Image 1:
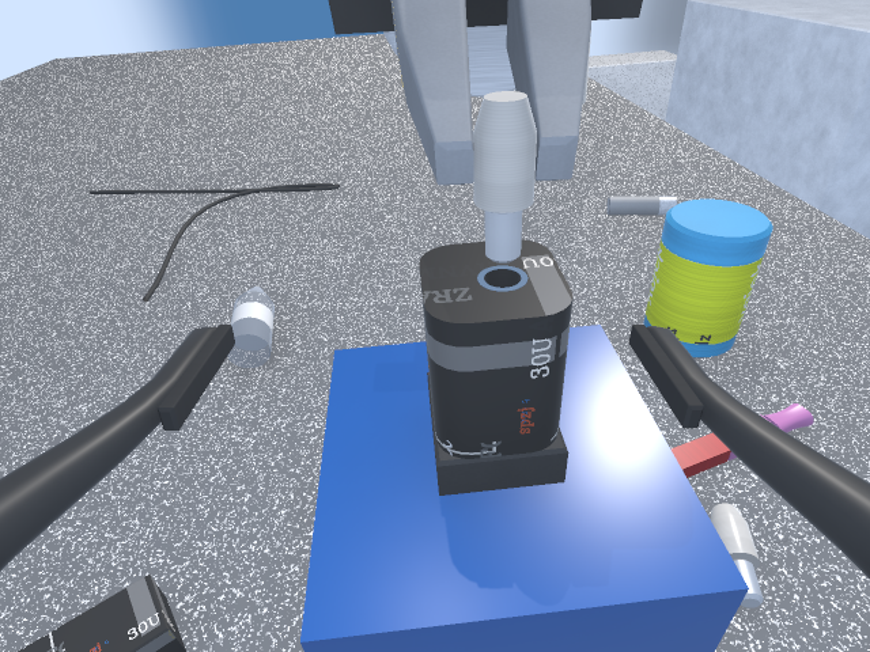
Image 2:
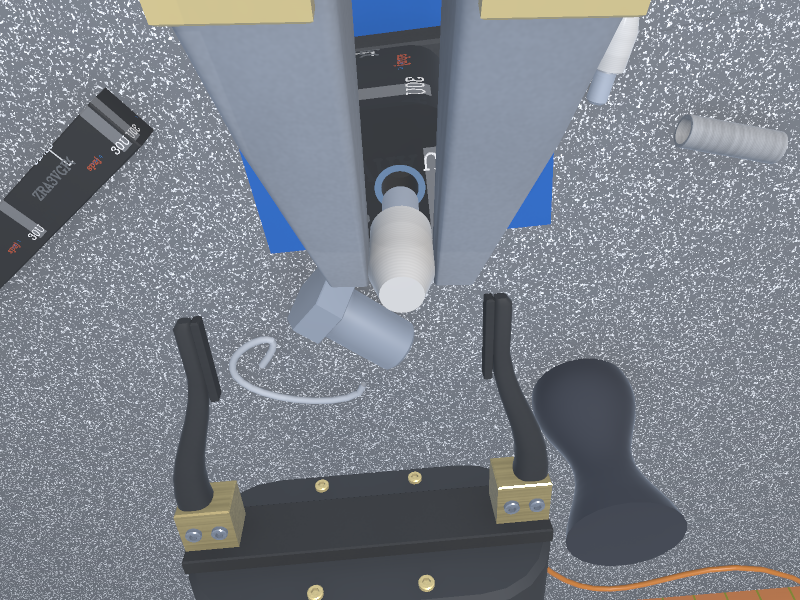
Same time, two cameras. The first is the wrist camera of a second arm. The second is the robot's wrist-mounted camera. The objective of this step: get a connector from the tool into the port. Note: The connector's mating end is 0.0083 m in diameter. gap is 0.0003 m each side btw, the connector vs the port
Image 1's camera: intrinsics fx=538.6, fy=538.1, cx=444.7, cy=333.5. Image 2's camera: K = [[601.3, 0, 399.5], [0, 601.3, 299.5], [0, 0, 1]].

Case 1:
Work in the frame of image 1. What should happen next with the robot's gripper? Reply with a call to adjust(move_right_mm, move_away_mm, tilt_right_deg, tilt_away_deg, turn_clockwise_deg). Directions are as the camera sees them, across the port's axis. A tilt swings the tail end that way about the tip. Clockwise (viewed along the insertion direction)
adjust(0.0, 0.0, 0, 0, 0)
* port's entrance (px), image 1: (502, 278)
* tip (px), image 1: (502, 257)
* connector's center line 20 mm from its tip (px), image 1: (504, 173)
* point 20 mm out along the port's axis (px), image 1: (503, 198)
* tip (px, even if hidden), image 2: (400, 199)
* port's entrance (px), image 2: (399, 188)
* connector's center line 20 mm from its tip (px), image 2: (401, 248)
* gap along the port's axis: 5.6 mm
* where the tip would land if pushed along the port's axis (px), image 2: (399, 188)
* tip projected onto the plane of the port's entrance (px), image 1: (502, 278)
